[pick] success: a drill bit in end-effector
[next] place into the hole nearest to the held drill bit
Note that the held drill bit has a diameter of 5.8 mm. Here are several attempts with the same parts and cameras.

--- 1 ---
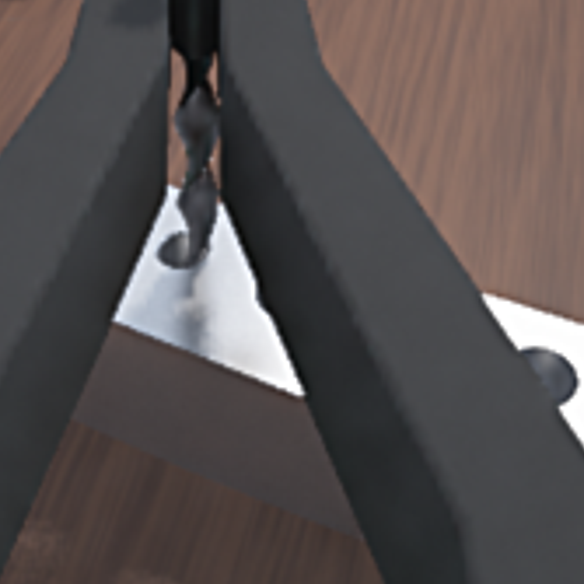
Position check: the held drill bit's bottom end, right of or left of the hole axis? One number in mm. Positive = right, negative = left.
2.5

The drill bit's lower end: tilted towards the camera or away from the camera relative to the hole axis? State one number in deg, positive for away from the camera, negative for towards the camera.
-0.4

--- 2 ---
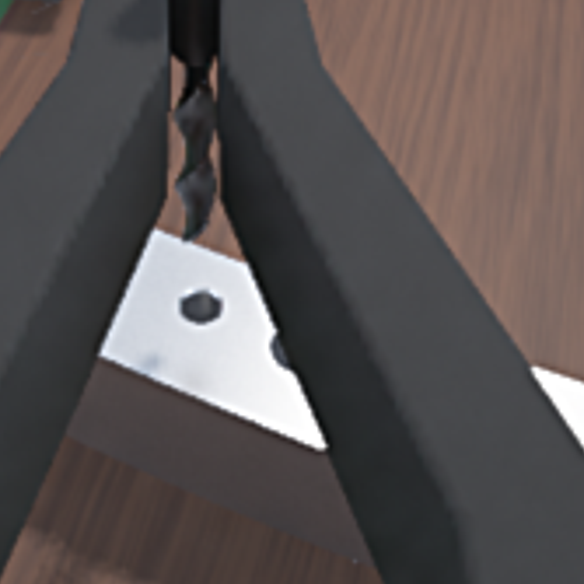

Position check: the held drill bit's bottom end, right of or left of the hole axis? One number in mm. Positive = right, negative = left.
-0.9

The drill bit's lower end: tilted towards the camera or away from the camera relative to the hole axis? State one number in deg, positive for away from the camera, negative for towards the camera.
5.5

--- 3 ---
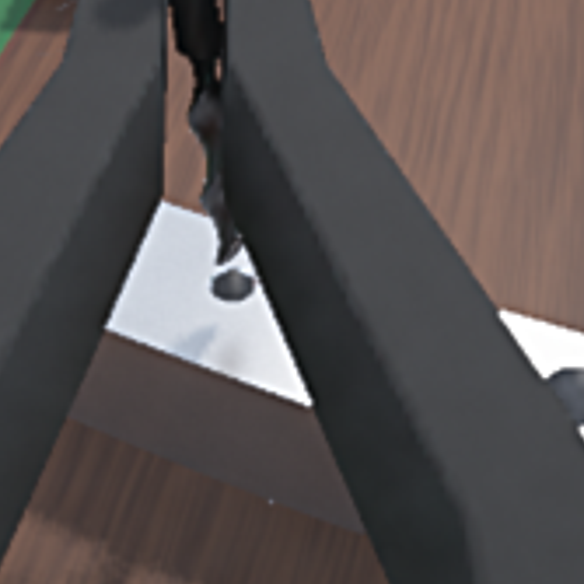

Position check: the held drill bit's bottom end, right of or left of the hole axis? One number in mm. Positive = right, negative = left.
-0.3

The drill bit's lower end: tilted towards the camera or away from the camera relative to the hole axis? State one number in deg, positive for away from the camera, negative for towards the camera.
-0.2

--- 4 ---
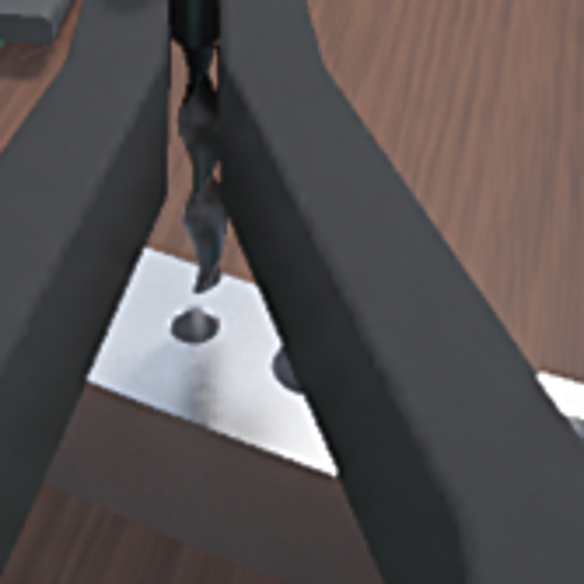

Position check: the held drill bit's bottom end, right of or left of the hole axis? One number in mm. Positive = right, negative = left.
1.9

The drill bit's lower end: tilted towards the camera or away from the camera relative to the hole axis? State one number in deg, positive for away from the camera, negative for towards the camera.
-6.4

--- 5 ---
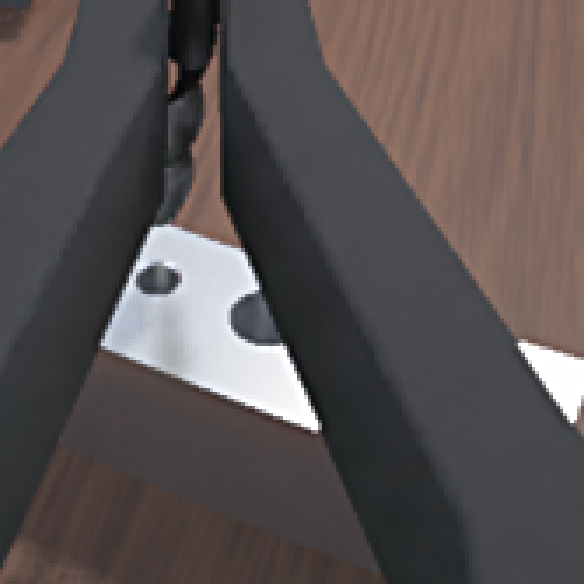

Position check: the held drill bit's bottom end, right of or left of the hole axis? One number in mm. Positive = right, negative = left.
1.6

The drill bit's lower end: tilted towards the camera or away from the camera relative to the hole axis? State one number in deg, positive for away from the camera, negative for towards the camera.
14.2

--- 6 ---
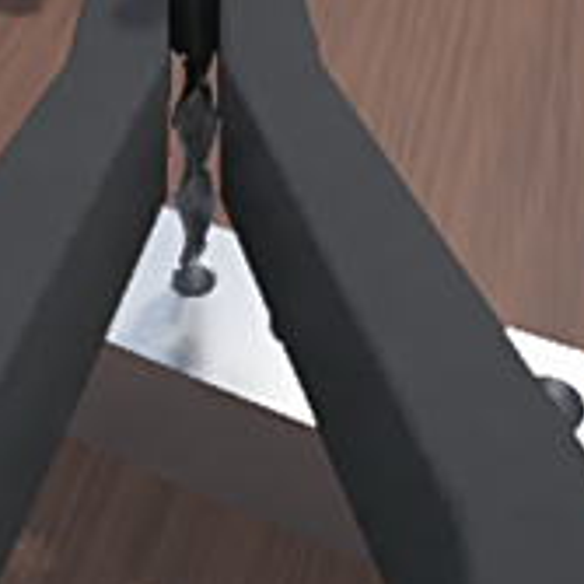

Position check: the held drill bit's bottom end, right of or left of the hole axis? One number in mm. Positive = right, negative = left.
0.0

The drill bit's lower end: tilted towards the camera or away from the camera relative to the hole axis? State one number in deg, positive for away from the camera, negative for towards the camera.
0.0

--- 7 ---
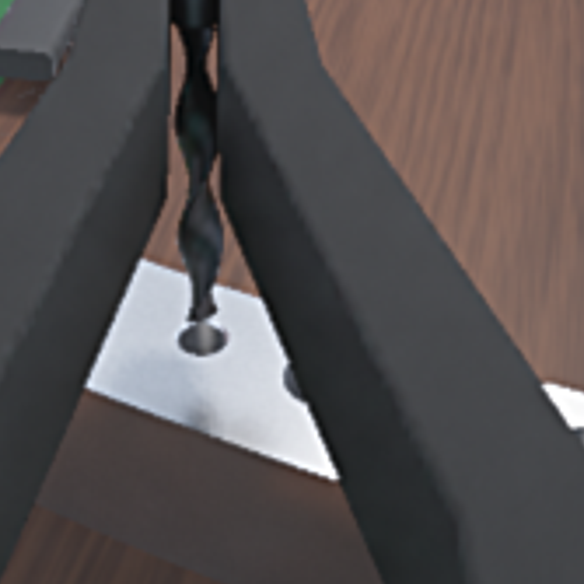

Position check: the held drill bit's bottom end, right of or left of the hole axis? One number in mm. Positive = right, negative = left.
0.0

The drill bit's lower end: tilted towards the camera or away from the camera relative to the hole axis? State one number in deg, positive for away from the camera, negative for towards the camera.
-18.8
